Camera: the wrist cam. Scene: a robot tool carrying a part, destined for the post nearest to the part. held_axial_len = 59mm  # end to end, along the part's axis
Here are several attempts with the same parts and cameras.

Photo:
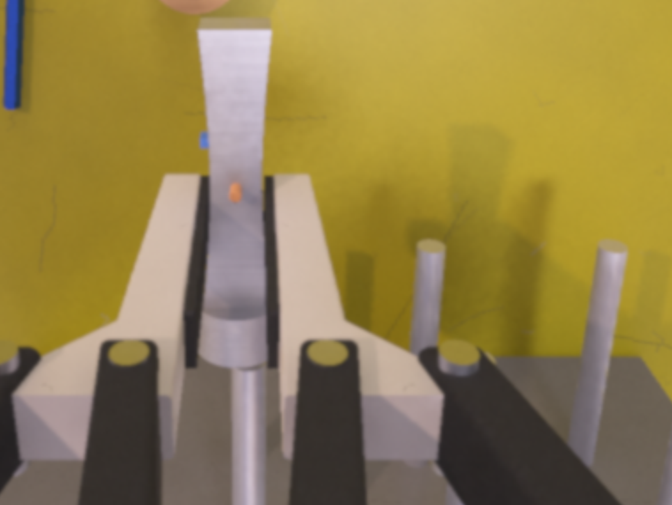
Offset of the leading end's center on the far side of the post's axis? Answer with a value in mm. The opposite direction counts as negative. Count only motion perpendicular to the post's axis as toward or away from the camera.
0
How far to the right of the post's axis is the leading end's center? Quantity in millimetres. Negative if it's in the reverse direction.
-2

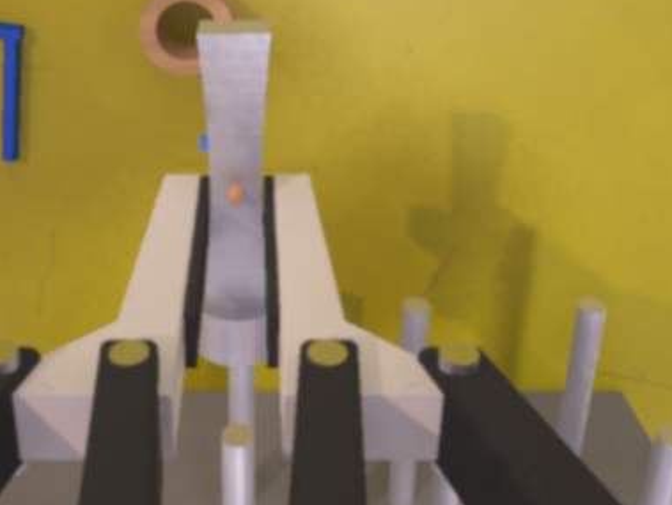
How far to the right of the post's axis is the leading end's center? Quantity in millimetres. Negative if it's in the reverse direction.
0

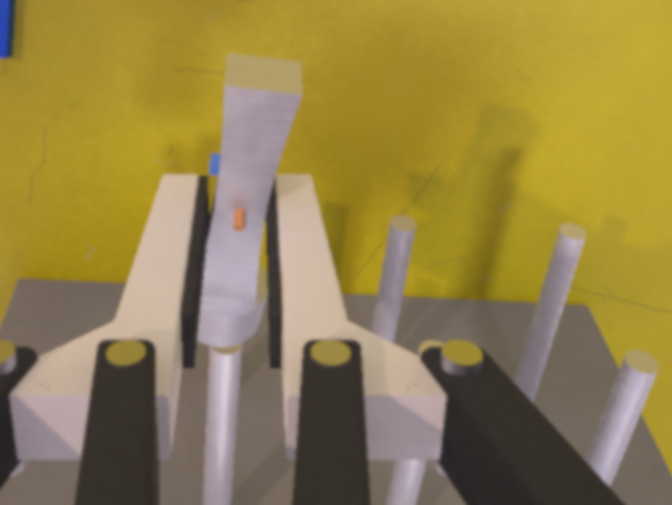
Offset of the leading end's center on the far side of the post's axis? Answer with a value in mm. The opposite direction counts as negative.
-1
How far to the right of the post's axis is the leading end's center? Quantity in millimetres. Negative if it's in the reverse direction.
-2

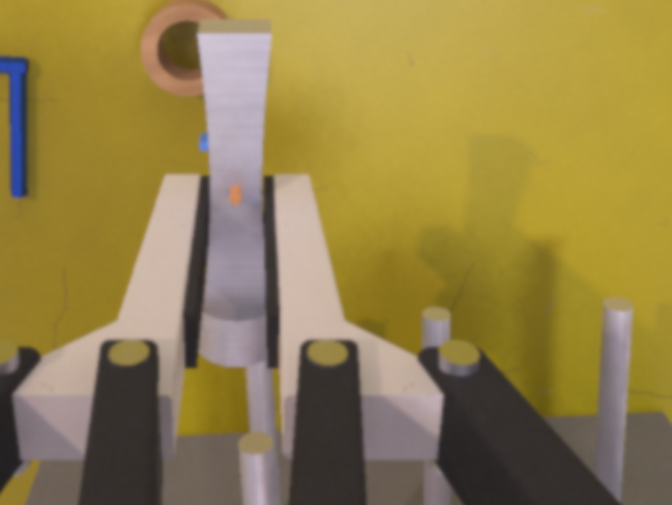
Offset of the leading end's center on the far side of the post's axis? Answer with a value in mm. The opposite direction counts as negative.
3
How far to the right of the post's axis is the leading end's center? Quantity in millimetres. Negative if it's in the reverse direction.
-2

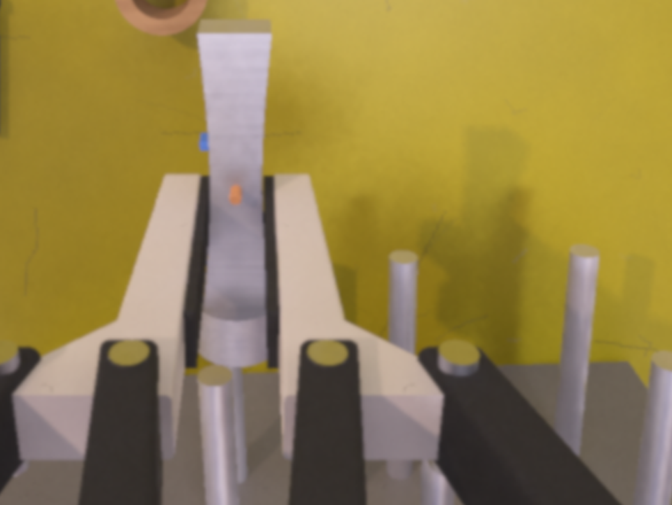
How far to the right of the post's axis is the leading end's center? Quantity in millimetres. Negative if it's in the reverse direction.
4

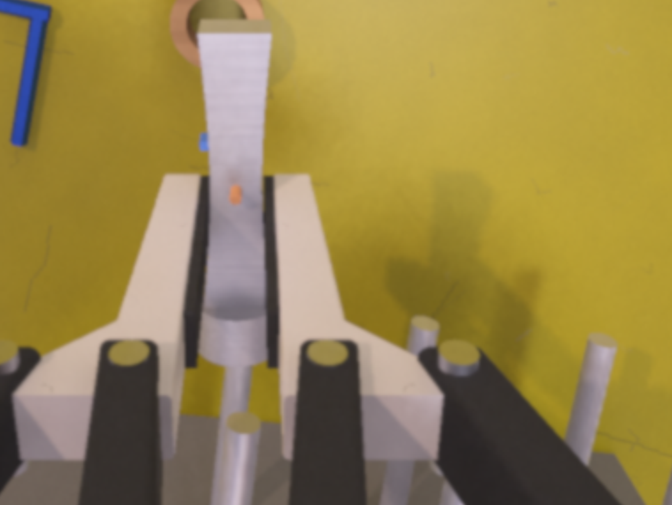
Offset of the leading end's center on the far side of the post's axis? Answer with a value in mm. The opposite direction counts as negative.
4
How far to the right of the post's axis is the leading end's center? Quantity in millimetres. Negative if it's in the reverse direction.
-3
